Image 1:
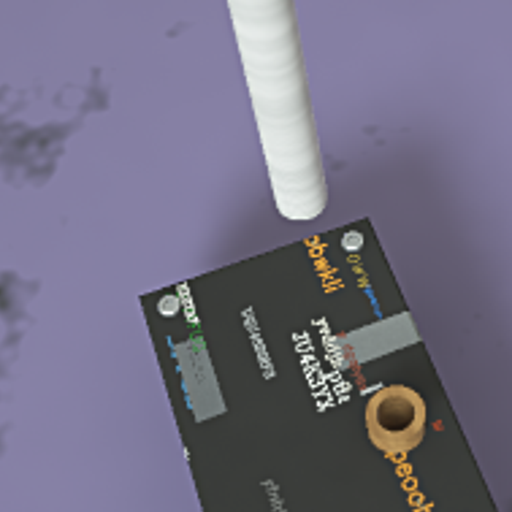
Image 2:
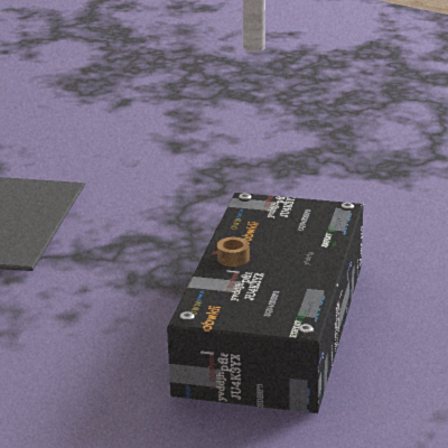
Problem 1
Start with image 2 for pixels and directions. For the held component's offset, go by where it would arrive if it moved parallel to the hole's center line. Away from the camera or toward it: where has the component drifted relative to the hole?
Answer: Toward it
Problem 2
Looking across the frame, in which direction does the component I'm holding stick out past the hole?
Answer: To the right.
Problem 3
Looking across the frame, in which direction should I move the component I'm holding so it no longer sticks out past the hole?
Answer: To the left.
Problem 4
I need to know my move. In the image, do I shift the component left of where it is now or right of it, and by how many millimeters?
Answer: Left of it, 8.2 mm
